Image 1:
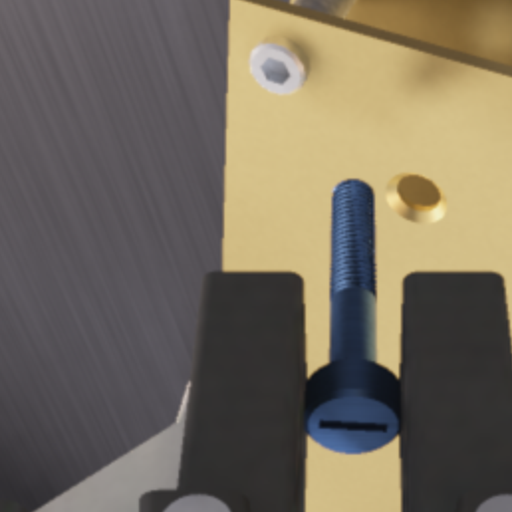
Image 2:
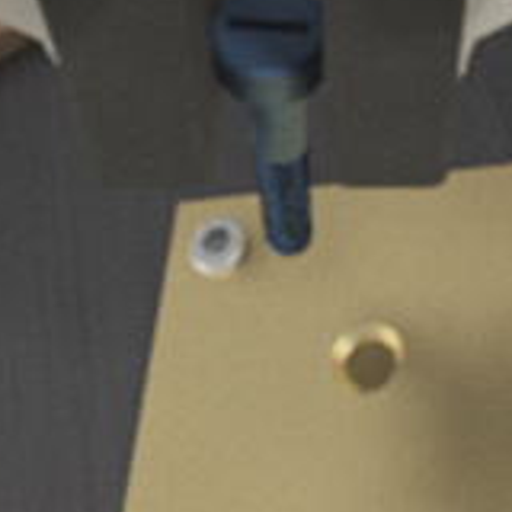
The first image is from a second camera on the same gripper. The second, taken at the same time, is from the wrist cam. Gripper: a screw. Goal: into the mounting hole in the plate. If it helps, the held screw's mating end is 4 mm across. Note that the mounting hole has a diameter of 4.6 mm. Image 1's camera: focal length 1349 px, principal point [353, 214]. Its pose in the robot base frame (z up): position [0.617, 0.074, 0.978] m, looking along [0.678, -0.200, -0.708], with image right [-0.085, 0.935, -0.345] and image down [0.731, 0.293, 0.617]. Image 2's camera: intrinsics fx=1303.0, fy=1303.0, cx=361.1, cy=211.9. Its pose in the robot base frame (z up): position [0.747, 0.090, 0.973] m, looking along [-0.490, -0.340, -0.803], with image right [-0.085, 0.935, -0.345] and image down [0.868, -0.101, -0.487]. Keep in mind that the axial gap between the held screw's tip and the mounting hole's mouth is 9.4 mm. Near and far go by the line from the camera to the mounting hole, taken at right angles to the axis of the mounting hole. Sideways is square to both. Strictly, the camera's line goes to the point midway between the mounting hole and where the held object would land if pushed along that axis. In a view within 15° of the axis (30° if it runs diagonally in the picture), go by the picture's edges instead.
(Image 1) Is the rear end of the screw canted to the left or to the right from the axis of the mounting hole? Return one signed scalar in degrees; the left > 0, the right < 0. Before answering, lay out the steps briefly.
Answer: Tip at [353, 194]
20 mm back along its center line: [353, 359]
If it were straight, that would be at [266, 346]
The difference has a component of 82.6 px to the right
At about 12.61 px/mm, that's 82.6 / 12.61 = 6.6 mm
Its rear end leans asin(6.6 / 20) = 19° that way, so its tip points to the left
Answer: -19

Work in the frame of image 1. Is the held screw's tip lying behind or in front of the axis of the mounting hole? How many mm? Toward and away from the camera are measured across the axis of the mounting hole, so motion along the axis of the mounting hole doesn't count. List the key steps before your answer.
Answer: Image 1: tip at [353, 194], mounting hole at [416, 198]
Image 2: tip at [289, 236], mounting hole at [366, 358]
Let g be the gap along the axis, d the offset away from image 1's camera, and s the offset to the right in image 1
s ≈ -5.4 mm
In image 1 it looks 2.2 mm out along the axis: 0.68 g + 0.73 d + 0.02 s = 2.2
In image 2 it looks 11.3 mm out along the axis: 0.52 g - 0.47 d - 0.71 s = 11.3
Solving: g = 9.3 mm, d = -5.5 mm
Answer: 5.5 mm in front
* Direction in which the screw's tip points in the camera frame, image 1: [0.00, -0.67, 0.75]
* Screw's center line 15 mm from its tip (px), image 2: [278, 131]
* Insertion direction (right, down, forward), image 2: [0.34, 0.49, 0.80]
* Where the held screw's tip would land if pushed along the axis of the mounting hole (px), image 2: [331, 288]
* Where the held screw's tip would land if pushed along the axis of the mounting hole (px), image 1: [387, 134]

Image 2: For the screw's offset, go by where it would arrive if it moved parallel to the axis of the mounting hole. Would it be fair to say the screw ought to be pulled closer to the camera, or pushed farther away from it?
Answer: pulled

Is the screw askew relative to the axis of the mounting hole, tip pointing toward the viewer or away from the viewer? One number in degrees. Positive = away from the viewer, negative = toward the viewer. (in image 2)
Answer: 13

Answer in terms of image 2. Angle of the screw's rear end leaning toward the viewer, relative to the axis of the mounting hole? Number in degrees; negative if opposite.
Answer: 13
